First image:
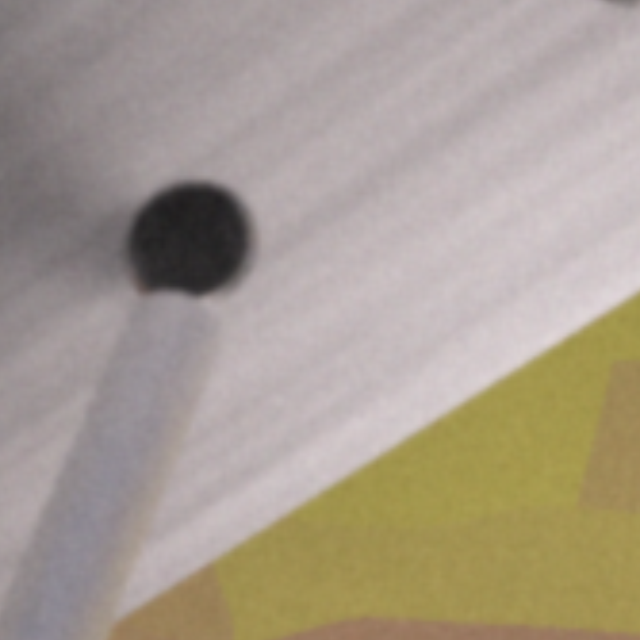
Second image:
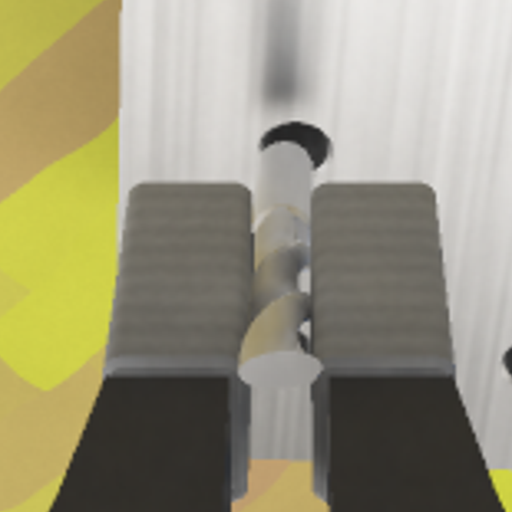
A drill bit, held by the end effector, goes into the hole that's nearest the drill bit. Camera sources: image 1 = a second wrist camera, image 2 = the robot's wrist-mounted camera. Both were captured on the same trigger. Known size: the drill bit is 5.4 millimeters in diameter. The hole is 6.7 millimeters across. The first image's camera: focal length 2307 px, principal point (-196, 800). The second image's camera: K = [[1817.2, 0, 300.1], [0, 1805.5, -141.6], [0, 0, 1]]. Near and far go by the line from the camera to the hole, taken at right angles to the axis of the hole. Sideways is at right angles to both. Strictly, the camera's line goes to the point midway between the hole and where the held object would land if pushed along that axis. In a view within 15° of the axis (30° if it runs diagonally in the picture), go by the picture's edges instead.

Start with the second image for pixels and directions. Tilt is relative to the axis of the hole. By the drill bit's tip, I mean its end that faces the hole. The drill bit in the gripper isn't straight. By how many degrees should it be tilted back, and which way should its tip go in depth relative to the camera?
27.8°, tip toward the camera
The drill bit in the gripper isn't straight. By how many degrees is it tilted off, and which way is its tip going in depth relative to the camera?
27.8°, tip away from the camera
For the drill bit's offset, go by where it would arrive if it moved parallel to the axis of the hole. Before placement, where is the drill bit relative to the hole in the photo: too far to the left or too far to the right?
It's too far to the left.
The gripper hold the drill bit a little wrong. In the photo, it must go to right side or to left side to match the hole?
Right side
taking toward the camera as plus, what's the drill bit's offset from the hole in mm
+2.5 mm
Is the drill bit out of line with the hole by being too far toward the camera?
Yes
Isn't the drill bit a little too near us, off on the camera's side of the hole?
Yes
